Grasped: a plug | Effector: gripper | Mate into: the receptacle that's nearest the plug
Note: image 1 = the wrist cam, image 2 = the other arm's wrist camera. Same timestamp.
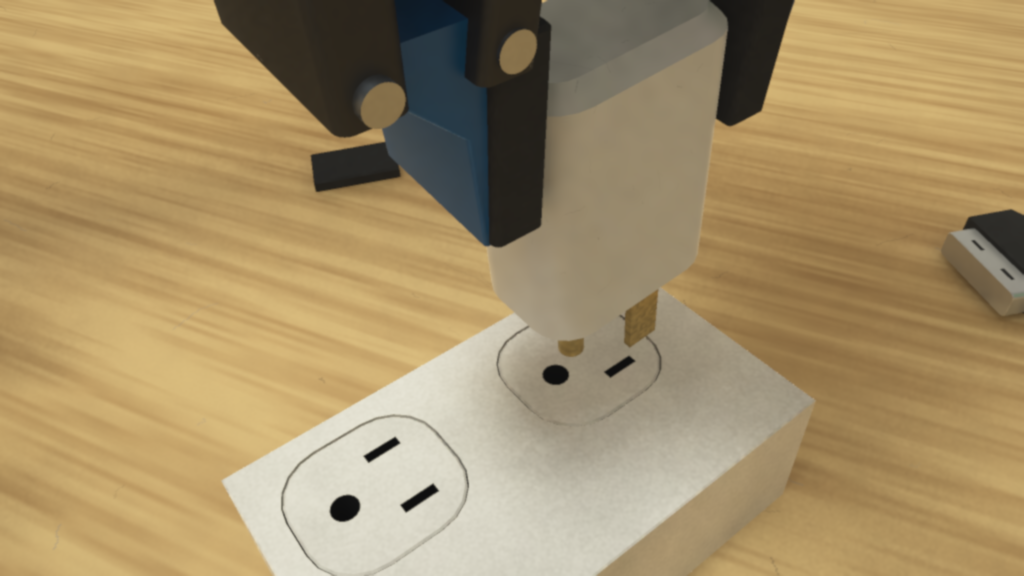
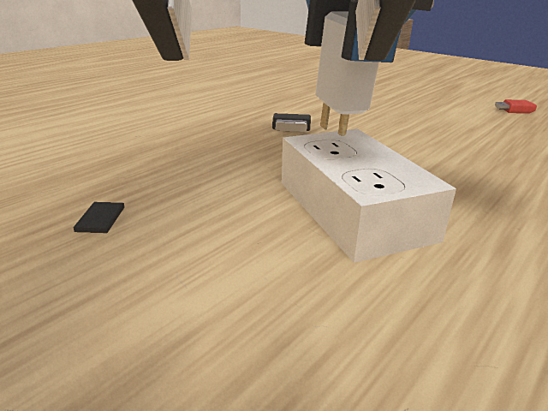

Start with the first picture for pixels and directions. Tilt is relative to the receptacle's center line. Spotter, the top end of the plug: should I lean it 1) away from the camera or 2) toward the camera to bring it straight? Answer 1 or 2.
1

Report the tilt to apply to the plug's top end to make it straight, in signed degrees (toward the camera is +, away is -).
-4°

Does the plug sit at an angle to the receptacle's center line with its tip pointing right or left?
Right

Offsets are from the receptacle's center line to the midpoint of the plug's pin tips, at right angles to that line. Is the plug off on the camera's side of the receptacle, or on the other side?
the camera's side

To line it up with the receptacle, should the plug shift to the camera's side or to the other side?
the other side

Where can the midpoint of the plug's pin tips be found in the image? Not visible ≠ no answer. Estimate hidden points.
[595, 331]

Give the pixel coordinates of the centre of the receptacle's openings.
[578, 360]

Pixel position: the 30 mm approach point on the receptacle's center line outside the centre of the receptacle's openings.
[581, 243]

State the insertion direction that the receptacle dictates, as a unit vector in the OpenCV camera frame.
[0.04, 0.73, 0.68]

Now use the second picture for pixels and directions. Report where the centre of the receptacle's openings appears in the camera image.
[330, 149]

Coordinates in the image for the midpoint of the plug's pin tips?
[337, 130]

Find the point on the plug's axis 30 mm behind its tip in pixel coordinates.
[345, 79]

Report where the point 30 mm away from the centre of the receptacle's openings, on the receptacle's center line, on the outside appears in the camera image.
[334, 98]

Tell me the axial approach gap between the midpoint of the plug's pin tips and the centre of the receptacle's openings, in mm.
10.9 mm

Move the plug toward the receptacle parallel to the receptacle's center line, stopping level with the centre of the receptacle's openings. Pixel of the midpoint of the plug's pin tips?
[335, 148]

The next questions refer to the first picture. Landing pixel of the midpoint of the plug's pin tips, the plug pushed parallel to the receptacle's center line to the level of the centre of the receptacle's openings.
[593, 370]

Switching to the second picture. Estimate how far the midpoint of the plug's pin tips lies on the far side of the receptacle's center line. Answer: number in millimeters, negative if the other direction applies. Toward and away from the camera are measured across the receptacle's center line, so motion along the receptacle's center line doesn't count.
2.4
